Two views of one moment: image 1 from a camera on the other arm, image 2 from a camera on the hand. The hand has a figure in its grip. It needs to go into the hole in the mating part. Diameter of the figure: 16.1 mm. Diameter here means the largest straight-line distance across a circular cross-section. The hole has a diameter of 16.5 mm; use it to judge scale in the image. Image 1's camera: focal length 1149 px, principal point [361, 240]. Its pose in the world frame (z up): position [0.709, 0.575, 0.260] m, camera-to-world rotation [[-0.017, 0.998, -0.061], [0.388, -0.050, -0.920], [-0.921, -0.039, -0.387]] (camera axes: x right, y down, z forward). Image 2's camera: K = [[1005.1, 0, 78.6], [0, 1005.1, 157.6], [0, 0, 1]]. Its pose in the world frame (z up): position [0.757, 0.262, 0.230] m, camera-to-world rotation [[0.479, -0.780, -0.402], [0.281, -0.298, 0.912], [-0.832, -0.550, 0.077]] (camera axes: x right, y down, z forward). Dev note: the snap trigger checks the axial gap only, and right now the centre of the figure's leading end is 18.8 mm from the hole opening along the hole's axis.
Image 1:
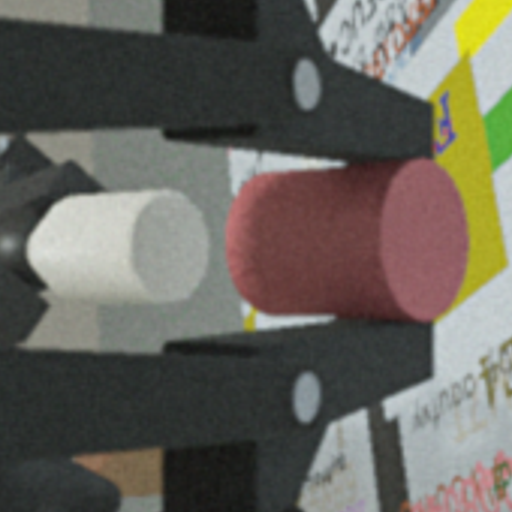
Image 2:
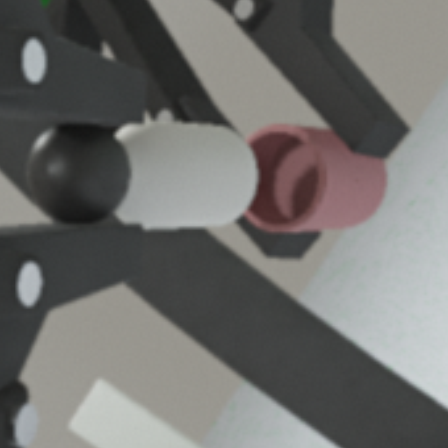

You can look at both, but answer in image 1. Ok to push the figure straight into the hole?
Yes. It's lined up and straight, so slide it straight in.
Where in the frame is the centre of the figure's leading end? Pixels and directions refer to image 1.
[171, 247]
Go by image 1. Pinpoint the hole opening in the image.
[273, 243]
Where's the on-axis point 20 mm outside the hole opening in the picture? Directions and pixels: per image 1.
[166, 246]
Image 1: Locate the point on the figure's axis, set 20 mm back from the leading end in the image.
[77, 249]
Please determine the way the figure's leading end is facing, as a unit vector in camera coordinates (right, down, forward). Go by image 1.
[0.80, -0.02, -0.59]
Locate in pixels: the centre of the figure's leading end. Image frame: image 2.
[215, 175]
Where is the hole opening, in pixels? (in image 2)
[276, 178]
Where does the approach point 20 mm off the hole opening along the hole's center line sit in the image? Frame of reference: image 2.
[212, 176]
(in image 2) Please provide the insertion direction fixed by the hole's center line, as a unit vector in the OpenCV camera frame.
[0.67, 0.02, 0.75]
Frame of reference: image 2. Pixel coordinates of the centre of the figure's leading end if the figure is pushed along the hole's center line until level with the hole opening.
[275, 176]
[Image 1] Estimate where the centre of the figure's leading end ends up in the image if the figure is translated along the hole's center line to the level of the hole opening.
[272, 244]
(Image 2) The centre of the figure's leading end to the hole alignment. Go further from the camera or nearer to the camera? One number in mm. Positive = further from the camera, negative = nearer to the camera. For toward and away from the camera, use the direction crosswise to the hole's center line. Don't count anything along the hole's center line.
-0.1
